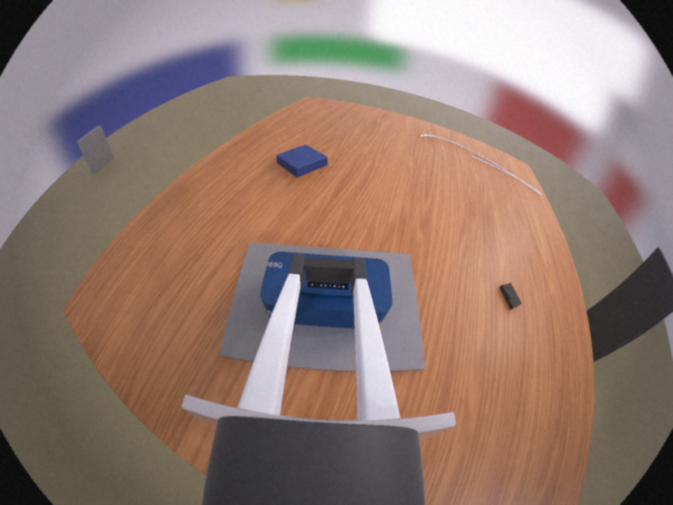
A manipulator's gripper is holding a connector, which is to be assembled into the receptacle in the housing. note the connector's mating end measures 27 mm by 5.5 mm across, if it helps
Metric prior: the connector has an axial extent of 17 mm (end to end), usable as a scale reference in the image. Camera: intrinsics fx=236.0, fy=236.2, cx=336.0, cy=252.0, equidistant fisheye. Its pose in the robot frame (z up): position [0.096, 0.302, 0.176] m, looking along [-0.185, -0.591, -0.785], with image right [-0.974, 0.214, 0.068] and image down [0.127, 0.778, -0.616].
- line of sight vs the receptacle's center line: 30 degrees
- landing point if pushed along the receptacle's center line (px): (327, 287)
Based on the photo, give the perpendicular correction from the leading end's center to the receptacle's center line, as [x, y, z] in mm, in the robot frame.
[-0.5, -2.1, 0.0]
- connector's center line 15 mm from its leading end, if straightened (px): (329, 265)
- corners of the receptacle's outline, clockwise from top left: (307, 279), (348, 281), (348, 290), (306, 287)
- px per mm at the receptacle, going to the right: 1.5
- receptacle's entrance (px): (328, 284)
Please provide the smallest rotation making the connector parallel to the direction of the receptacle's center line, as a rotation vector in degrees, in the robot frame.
[-2, -1, 0]
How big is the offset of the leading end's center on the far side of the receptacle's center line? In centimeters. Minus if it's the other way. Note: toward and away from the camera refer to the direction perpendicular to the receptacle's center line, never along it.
-0.21
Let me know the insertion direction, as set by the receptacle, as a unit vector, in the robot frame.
[0.00, 0.00, -1.00]
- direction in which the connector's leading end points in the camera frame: [-0.04, 0.64, 0.77]
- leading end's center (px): (328, 279)
